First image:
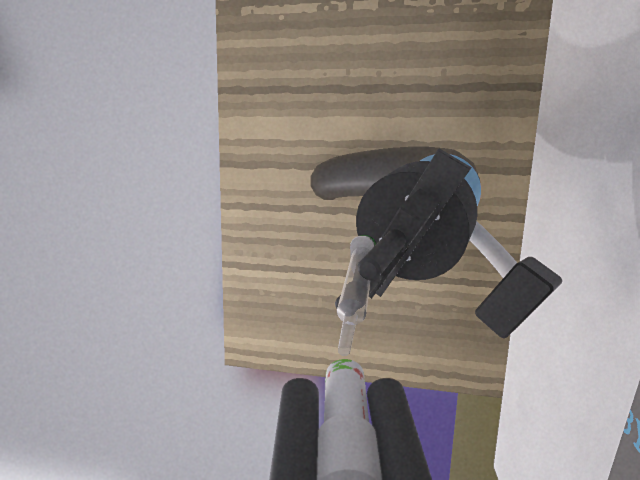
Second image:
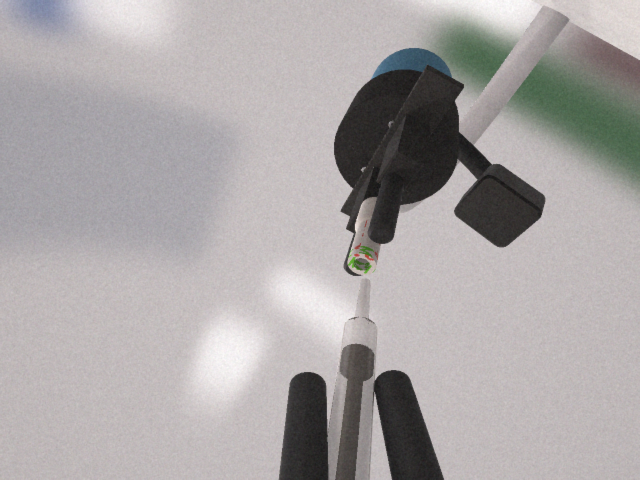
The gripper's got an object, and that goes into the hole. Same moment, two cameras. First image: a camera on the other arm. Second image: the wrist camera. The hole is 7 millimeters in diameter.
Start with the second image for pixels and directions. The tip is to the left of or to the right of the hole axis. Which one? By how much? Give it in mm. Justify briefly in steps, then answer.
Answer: Tip at x=365, y=282, hole at x=361, y=264
Gap along the axis ≈ 8.1 mm
Pushed straight in, it lands at x=368, y=268
Its miss has a component of 7.6 px to the right
Scale that way ≈ 2.46 px/mm
Offset = 7.6 / 2.46 = 3.1 mm
Answer: right, 3.1 mm
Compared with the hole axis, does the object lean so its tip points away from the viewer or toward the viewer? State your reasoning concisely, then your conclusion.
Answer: If it were straight, the object would be seen about 46° from end-on
It's seen about 40° from end-on
Its rear end leans 46 - 40 = 6° toward the viewer, so its tip points away from the viewer
Answer: away
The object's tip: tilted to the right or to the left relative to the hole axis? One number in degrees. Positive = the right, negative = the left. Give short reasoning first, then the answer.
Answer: Tip at x=365, y=282
50 mm back along its center line: x=353, y=394
If it were straight, that would be at x=337, y=401
The difference has a component of 13.7 px to the right
At about 3.49 px/mm, that's 13.7 / 3.49 = 3.9 mm
Its rear end leans asin(3.9 / 50) = 4° that way, so its tip points to the left
Answer: -4
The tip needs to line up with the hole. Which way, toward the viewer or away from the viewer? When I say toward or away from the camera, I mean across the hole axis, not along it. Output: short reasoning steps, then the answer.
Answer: The second image: tip at x=365, y=282, hole at x=361, y=264
The first image: tip at x=343, y=350, hole at x=344, y=375
Let g be the gap along the axis, d the offset away from the second image's camera, and s the offset to the right in the second image
s ≈ 3.1 mm
In the second image it looks 6.5 mm out along the axis: 0.69 g + 0.72 d - 0.01 s = 6.5
In the first image it looks -0.1 mm across the axis (right is positive): -0.94 d + 0.34 s = -0.1
Solving: g = 8.2 mm, d = 1.2 mm
Answer: toward
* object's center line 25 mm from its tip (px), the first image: x=351, y=311
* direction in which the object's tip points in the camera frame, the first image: [-0.18, 0.34, -0.92]
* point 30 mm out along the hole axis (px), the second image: x=347, y=322
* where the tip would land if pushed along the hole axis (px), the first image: x=344, y=366
